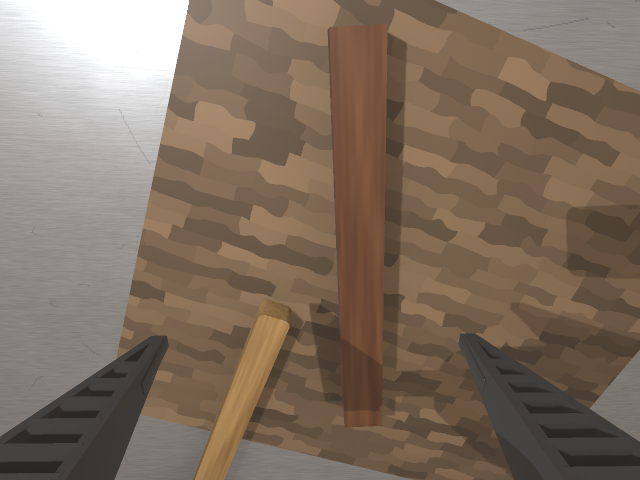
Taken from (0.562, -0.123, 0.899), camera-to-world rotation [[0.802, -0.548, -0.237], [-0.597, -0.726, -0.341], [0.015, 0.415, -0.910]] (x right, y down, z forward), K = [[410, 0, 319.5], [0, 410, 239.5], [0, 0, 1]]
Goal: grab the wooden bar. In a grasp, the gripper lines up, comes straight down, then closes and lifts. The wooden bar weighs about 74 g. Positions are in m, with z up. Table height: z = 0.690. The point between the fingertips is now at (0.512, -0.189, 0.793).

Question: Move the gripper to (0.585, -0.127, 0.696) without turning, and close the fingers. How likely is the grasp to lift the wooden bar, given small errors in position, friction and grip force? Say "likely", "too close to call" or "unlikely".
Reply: likely

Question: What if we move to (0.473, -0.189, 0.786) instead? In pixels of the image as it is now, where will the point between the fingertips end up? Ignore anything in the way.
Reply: (227, 380)

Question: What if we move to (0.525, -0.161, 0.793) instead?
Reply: (291, 253)

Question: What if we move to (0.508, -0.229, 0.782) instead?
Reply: (369, 393)

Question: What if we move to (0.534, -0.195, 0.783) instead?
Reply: (378, 297)

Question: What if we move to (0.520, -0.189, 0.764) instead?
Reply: (331, 281)

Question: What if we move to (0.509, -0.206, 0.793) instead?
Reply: (338, 375)

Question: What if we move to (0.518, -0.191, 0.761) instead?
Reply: (330, 281)

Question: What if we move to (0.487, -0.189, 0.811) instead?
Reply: (246, 420)
